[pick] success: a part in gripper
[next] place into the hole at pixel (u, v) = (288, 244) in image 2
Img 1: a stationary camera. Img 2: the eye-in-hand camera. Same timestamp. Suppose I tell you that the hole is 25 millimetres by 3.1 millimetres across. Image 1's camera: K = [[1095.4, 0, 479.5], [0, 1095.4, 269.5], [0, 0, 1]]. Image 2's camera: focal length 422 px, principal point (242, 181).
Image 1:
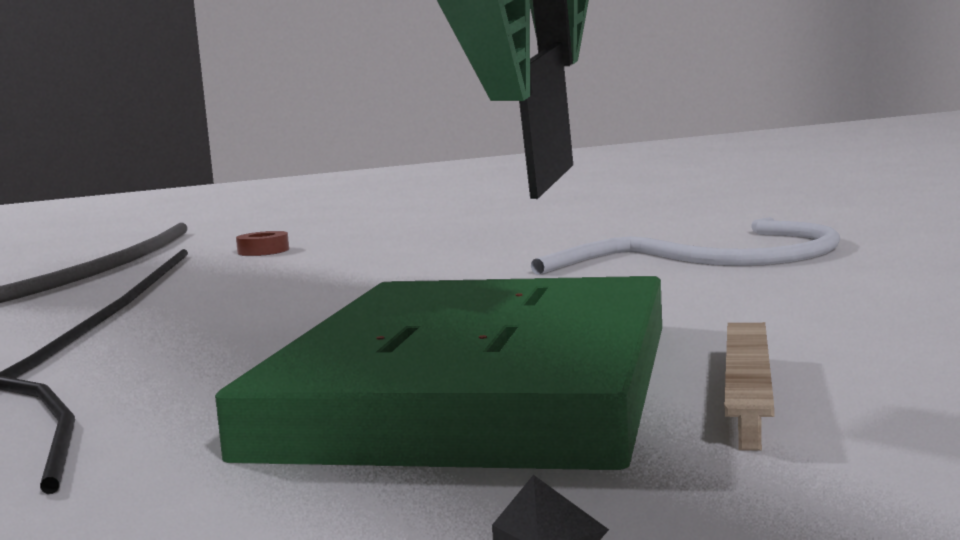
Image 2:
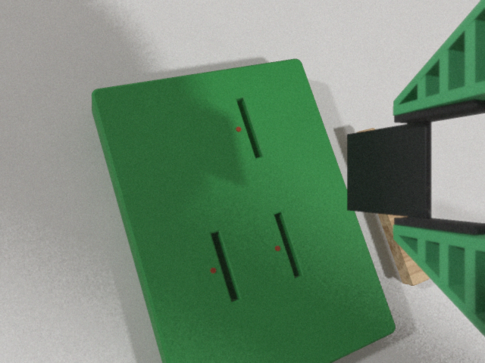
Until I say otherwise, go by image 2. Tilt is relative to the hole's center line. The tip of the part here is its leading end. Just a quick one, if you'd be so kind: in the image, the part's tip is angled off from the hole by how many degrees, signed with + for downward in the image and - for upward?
-14°

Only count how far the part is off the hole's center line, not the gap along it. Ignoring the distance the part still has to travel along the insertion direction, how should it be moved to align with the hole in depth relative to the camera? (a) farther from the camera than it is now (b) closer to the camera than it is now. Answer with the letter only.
b

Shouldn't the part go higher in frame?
No

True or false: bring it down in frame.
True

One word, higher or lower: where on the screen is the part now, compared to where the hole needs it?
higher

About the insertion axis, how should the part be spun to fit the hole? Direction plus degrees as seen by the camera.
CCW 14°
